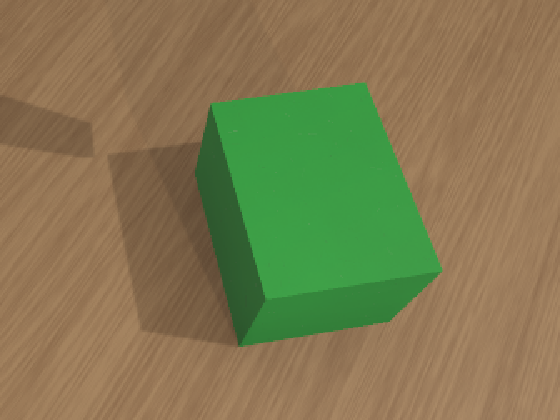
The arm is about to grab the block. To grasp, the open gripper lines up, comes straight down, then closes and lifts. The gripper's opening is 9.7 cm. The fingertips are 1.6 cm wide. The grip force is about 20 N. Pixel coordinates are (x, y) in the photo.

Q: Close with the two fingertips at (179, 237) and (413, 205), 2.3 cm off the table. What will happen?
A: It's held firmly, and lifts cleanly.
